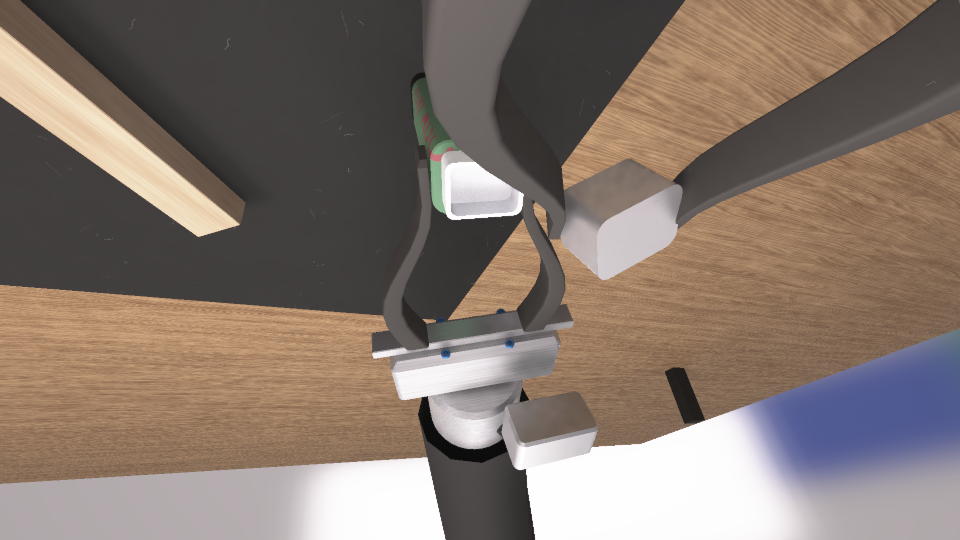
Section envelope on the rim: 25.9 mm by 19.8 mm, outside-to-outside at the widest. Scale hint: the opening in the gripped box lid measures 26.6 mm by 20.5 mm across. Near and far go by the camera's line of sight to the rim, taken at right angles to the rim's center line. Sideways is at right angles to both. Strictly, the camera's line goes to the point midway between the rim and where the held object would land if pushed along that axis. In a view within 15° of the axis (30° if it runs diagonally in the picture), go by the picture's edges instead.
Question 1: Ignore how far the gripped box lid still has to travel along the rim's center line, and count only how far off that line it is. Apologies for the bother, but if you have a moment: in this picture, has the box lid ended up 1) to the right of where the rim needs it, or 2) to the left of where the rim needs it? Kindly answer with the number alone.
1
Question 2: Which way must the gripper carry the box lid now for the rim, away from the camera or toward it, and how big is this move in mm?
Toward the camera, 19.6 mm.
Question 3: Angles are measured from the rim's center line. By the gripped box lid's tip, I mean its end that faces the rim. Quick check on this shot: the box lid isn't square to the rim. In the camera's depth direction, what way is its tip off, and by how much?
Toward the camera, 9°
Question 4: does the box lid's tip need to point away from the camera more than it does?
yes
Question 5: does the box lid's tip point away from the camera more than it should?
no
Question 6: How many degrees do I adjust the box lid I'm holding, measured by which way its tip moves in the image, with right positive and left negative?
11°
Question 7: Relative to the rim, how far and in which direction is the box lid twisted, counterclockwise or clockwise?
It's twisted 16° counterclockwise.
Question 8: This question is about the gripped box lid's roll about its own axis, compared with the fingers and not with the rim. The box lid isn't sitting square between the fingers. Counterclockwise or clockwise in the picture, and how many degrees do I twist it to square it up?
Clockwise, 8°
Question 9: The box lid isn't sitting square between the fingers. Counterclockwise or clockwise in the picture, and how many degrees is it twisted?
Counterclockwise, 8°
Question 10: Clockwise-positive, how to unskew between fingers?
+8°
